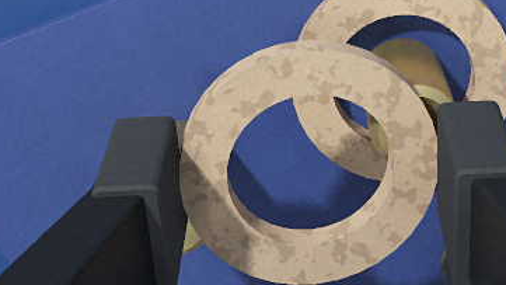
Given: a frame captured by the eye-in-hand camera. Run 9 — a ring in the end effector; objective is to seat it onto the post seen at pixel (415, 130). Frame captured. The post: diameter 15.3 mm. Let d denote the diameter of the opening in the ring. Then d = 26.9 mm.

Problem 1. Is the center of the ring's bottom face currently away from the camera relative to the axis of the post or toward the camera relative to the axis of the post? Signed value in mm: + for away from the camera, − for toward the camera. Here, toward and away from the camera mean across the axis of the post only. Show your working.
Leading end at (308, 157), post at (415, 130)
Gap along the axis ≈ 2.4 mm
Pushed straight on, it lands at (308, 150)
Its miss has a component of 6.7 px away from the camera
Scale that way ≈ 5.44 px/mm
Offset = 6.7 / 5.44 = 1.2 mm
Answer: 1.2
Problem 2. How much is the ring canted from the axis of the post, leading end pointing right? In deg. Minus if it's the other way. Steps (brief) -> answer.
Leading end at (308, 157)
10 mm back along its center line: (315, 190)
If it were straight, that would be at (308, 190)
The difference has a component of 7.0 px right
At about 6.51 px/mm, that's 7.0 / 6.51 = 1.1 mm
Its tail end leans asin(1.1 / 10) = 6° that way, so its leading end points left
Answer: -6
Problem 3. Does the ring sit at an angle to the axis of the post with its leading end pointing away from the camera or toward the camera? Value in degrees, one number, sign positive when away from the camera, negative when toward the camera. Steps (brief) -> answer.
If it were straight, the ring would be seen about 29° from end-on
It's seen about 30° from end-on
Its tail end leans 30 - 29 = 1° away from the camera, so its leading end points toward the camera
Answer: -1
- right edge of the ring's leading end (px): (431, 135)
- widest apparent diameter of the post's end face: 75 px
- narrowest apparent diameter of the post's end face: 67 px
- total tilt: 6 degrees
